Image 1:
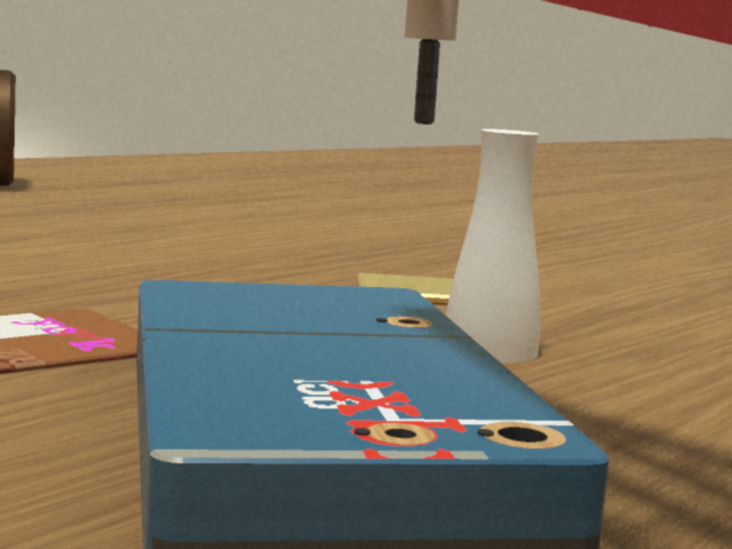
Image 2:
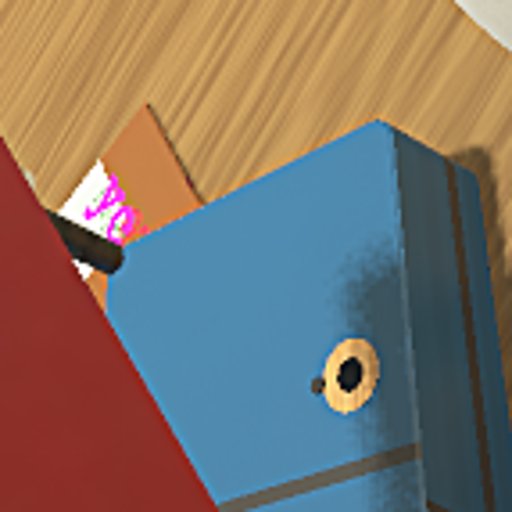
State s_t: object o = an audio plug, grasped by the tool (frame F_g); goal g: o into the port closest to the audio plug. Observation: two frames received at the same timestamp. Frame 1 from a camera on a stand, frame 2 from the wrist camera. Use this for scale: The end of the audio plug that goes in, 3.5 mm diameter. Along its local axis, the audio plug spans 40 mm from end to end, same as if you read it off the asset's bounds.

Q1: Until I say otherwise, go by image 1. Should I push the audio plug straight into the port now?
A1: Yes. It's lined up and straight, so push it straight in.

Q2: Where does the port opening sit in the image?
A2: [409, 322]

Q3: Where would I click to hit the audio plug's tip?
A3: [423, 124]

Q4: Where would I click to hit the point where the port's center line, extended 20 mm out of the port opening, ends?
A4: [418, 207]

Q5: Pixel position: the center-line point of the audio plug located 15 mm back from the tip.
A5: [430, 33]

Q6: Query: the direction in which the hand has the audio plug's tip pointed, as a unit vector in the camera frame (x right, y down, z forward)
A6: [-0.06, 0.98, 0.18]

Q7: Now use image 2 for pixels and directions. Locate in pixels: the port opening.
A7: [350, 374]

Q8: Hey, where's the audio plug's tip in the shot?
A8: [117, 261]

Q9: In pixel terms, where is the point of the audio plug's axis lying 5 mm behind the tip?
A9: [79, 243]

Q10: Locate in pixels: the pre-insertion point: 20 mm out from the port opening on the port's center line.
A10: [217, 309]

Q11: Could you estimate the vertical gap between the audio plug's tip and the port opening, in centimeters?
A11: 3.41 cm

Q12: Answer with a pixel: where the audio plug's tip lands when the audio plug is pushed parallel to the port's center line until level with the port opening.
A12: [349, 375]

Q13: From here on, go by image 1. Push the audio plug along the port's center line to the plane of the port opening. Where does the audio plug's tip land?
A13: [408, 322]
